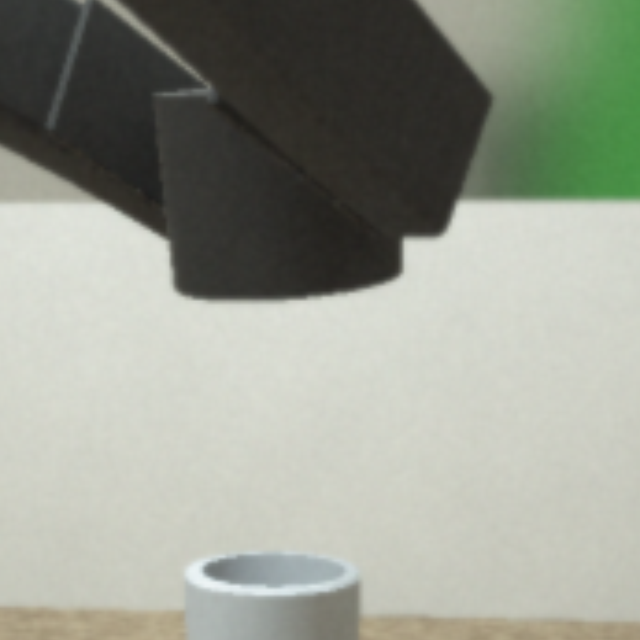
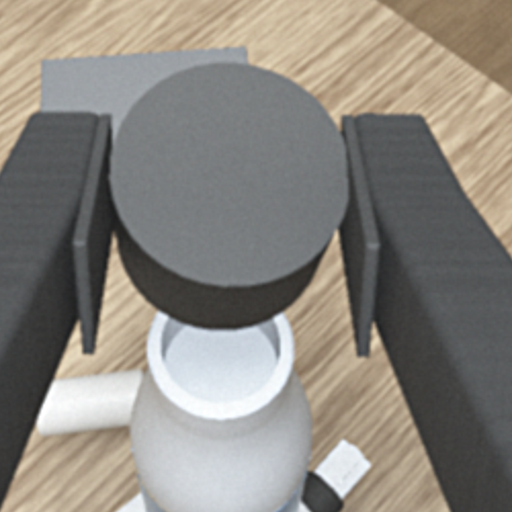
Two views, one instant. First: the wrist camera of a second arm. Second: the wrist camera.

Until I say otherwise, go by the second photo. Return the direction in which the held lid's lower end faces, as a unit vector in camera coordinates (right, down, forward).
[-0.04, 0.46, 0.89]
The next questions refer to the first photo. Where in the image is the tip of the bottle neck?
(273, 569)
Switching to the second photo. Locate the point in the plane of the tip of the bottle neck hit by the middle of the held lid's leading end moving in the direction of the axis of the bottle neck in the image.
(220, 332)
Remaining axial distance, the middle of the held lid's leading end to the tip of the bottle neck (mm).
37 mm
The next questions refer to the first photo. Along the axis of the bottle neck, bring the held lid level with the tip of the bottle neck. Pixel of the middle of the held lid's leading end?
(284, 567)
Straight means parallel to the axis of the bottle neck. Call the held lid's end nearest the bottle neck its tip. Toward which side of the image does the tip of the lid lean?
Right
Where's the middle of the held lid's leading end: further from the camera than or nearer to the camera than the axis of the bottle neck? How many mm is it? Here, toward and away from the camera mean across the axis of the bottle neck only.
Further, 1 mm
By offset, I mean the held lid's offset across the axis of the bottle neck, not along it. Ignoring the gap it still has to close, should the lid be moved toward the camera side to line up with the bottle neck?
Yes
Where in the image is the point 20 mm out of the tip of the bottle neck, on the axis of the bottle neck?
(274, 419)
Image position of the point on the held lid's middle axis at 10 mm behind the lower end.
(282, 192)
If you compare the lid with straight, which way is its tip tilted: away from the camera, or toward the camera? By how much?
Away from the camera, 8.6 degrees
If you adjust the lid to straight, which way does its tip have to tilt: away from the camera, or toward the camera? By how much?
Toward the camera, 8.6 degrees
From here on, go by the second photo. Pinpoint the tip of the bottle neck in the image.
(220, 344)
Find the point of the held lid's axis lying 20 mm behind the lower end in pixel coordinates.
(229, 172)
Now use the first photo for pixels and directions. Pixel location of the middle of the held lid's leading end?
(287, 279)
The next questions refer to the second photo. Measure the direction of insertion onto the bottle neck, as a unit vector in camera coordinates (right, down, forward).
[0.02, 0.59, 0.80]
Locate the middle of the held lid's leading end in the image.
(219, 227)
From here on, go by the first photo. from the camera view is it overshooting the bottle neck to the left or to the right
to the right
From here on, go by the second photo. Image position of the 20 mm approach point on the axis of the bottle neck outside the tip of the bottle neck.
(220, 293)
